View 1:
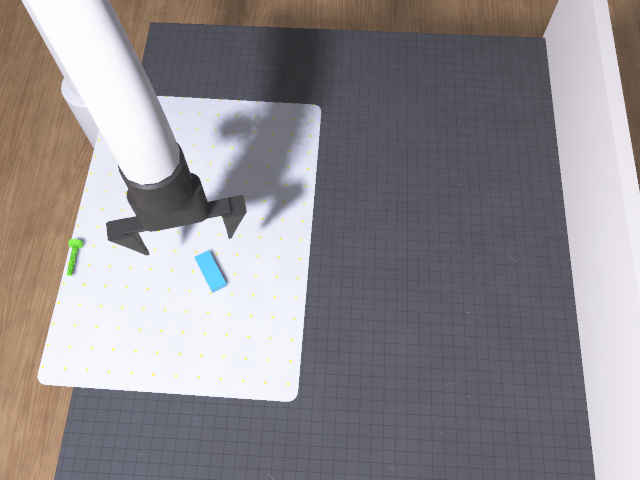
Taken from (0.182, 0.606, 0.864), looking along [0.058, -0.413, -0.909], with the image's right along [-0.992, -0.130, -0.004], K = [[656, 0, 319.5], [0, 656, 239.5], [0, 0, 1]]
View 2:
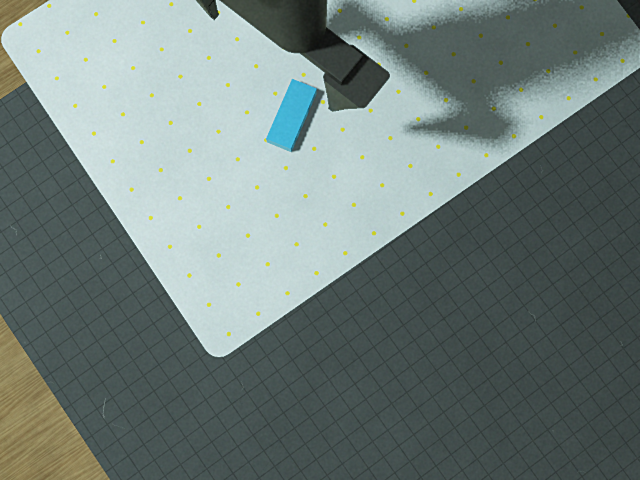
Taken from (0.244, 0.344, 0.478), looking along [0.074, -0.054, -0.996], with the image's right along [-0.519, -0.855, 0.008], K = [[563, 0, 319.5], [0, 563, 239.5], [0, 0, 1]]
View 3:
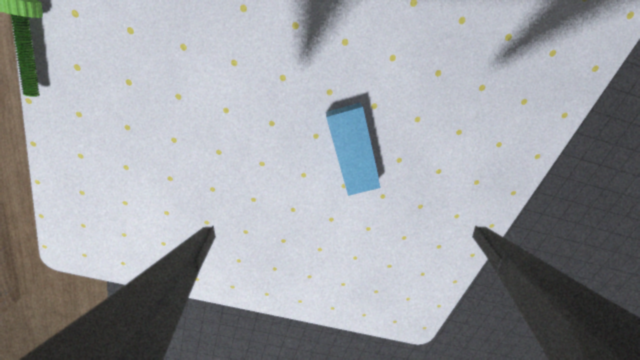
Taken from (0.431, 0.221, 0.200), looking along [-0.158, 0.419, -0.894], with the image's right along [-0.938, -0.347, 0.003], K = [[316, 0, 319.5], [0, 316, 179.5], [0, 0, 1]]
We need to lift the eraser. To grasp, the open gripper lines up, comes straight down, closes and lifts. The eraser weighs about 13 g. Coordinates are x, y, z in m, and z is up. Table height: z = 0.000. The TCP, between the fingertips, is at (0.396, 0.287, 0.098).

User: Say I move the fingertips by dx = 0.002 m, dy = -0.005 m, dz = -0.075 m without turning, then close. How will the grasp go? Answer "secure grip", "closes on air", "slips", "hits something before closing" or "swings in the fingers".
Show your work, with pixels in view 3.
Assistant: Open fingertips: (250, 150) and (420, 150)
Their height above the table: 0.022 m
Way in: clear.
Between the pads: nothing. They close 0.010 m short of it.
Answer: closes on air
